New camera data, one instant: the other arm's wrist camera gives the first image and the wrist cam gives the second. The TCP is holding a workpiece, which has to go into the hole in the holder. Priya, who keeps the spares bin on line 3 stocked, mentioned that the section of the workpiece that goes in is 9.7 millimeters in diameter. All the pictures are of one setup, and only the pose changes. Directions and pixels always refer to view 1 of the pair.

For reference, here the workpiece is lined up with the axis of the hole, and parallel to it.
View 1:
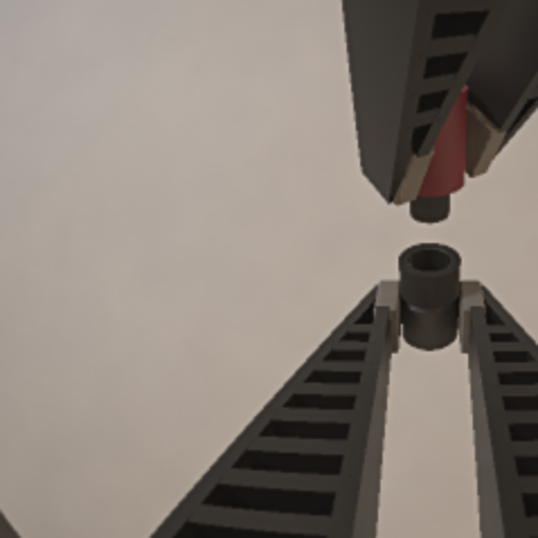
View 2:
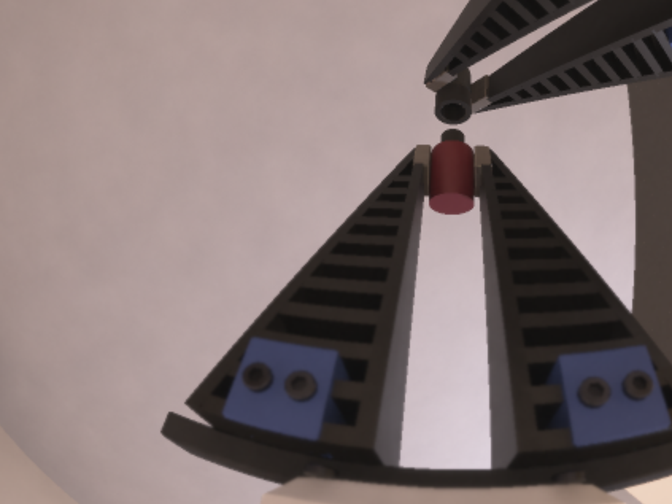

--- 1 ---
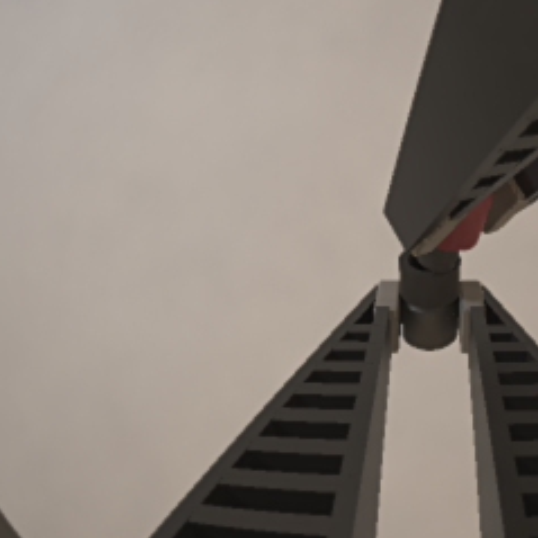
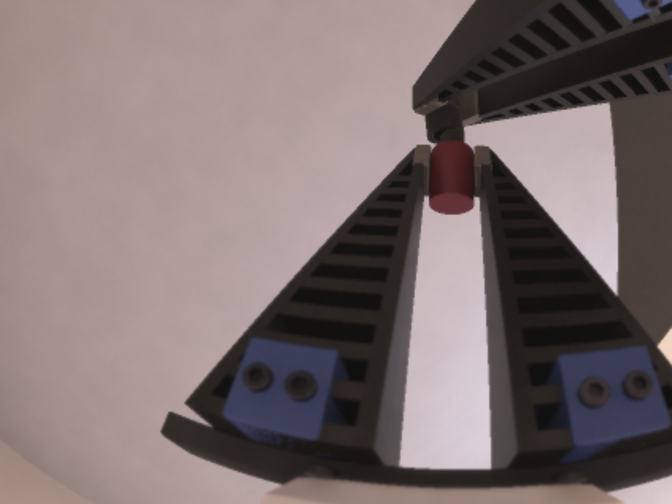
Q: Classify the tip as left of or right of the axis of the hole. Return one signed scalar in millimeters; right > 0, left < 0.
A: 1.6
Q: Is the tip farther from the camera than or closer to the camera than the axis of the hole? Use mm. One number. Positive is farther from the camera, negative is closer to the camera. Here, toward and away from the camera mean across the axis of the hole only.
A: -5.6
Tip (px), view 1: [436, 260]

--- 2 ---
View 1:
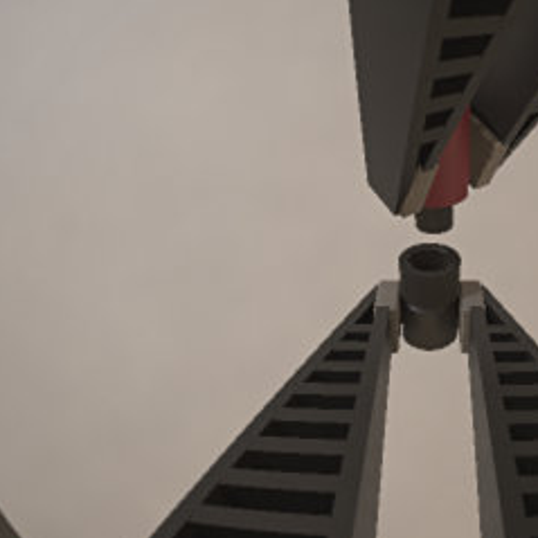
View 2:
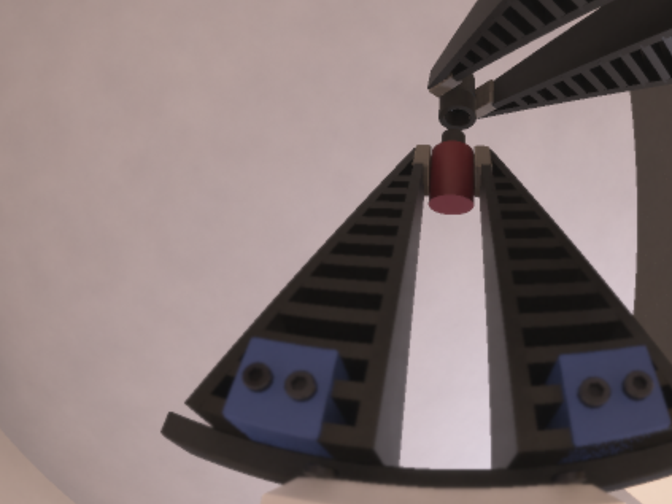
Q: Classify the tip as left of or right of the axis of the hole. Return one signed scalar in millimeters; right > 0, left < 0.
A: 1.1
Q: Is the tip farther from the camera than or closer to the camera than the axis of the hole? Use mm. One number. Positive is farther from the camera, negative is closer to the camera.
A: 1.1
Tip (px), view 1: [434, 225]

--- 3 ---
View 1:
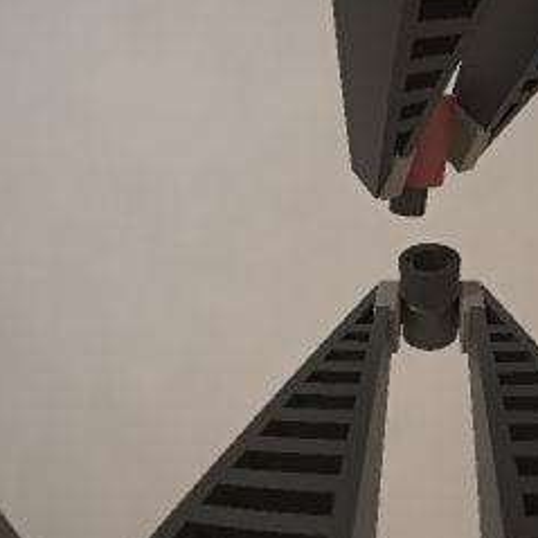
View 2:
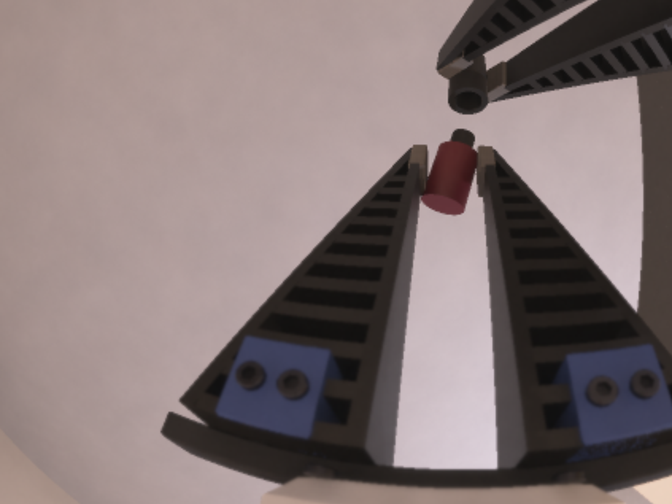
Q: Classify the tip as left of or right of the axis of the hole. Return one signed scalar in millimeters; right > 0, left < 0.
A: -5.9
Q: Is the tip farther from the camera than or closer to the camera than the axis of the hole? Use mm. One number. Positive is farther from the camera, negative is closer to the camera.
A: 9.2
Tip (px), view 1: [406, 211]

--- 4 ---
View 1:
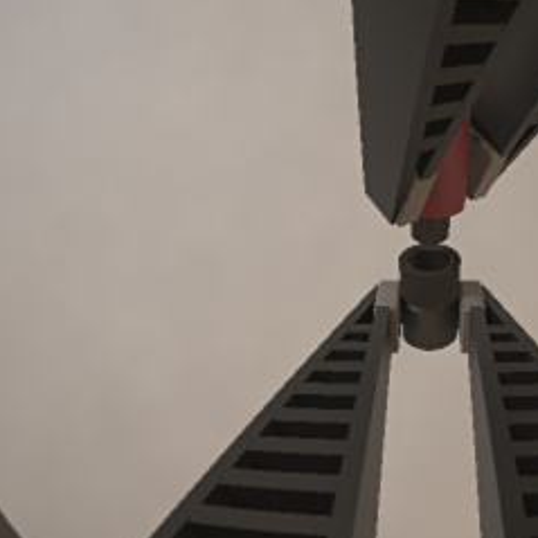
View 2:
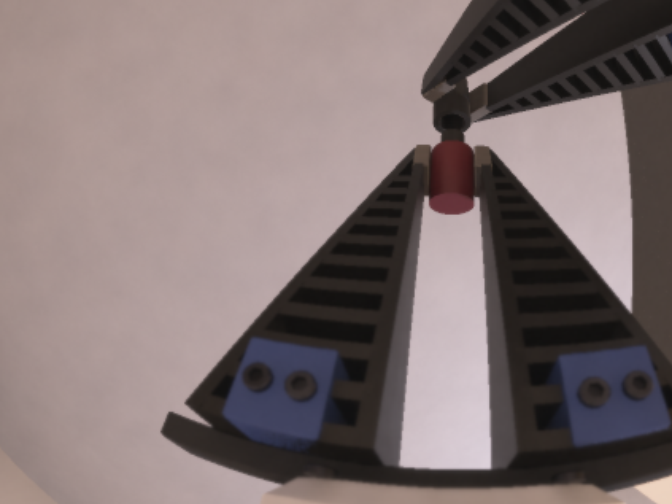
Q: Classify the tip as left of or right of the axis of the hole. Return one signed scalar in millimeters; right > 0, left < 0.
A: 0.0
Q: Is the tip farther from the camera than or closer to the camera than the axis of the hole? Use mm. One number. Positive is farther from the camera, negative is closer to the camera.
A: -0.1
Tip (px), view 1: [429, 235]
